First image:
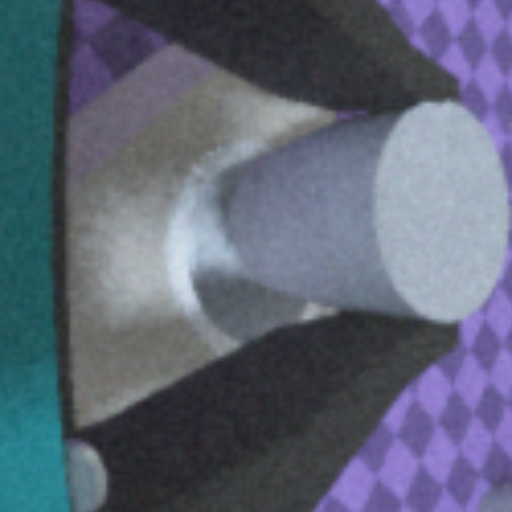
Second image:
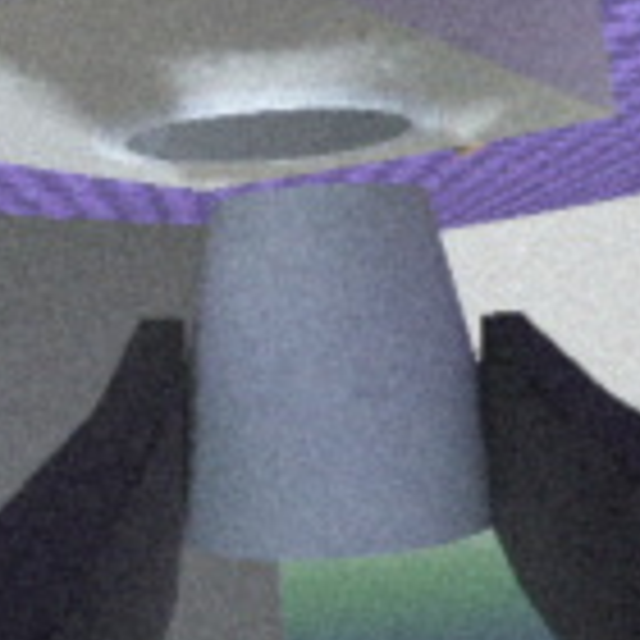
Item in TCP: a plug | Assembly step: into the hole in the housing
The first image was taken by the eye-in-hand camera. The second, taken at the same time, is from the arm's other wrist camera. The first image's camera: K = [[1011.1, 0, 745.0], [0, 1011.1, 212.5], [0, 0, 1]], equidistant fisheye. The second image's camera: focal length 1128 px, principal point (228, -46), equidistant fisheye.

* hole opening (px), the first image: (255, 252)
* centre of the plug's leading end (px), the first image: (282, 220)
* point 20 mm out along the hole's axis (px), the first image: (340, 247)
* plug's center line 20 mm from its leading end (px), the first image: (369, 215)
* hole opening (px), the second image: (268, 138)
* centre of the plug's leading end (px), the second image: (320, 201)
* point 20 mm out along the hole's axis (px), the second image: (282, 325)
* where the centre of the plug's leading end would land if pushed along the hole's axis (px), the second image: (314, 135)
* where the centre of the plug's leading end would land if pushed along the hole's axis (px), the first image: (253, 223)
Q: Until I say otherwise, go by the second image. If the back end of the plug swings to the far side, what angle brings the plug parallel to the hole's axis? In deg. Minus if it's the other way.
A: 1
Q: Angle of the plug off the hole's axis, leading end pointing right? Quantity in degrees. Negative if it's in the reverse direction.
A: 1
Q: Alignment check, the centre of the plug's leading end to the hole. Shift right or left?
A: left
